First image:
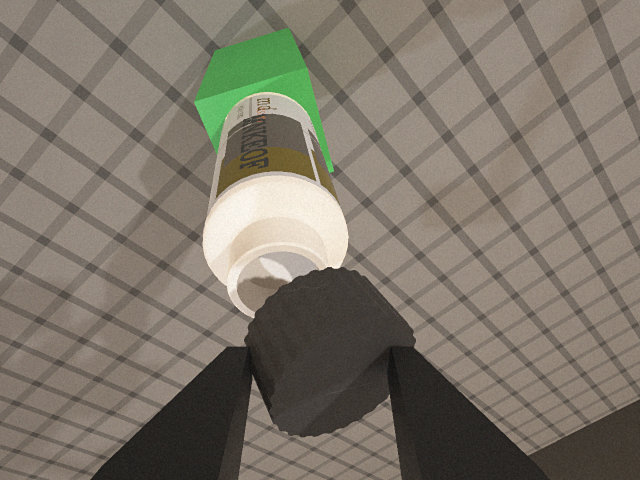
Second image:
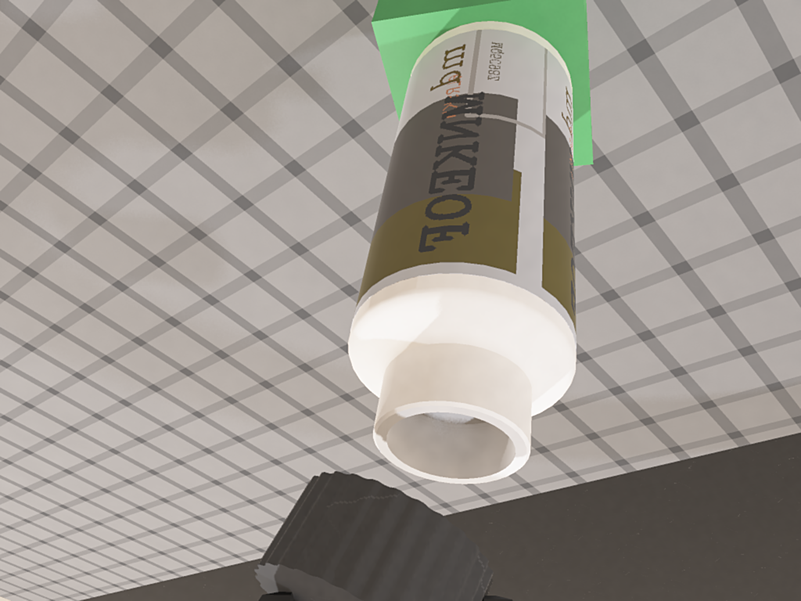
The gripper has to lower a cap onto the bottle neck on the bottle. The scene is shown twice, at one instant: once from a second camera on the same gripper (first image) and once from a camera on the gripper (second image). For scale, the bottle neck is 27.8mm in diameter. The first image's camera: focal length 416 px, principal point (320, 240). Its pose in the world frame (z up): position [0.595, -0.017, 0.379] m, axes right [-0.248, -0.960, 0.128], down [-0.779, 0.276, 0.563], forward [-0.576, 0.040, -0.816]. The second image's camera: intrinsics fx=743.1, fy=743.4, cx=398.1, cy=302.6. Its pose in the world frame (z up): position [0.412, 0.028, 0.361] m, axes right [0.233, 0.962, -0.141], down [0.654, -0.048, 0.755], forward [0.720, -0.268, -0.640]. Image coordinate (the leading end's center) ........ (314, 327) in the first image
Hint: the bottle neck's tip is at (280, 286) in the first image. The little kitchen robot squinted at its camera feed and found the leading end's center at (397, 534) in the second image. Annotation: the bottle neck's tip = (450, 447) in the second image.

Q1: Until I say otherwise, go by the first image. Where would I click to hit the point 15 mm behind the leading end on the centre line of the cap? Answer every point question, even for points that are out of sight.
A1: (344, 375)

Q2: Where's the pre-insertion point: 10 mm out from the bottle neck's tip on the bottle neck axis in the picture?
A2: (282, 312)

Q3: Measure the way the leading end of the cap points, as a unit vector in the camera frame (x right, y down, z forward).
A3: [-0.43, -0.50, 0.75]

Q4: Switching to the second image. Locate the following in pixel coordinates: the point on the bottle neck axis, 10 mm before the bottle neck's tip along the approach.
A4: (444, 500)

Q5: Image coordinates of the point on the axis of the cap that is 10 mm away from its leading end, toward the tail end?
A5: (368, 590)

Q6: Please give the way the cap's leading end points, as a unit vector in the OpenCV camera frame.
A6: [0.45, -0.69, 0.57]

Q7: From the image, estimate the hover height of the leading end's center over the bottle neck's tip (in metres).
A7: 0.0167 m

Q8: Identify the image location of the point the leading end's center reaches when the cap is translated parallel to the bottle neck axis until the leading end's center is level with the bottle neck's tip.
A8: (410, 445)

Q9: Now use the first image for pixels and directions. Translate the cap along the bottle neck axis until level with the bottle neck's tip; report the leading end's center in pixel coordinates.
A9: (306, 281)

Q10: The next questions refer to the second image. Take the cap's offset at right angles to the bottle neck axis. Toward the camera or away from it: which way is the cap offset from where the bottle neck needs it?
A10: Away

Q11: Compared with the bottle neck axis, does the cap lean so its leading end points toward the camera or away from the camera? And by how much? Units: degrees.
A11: toward, 1°

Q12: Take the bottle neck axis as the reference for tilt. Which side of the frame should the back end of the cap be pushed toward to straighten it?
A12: Right

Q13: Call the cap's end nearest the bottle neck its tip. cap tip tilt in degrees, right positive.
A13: 18
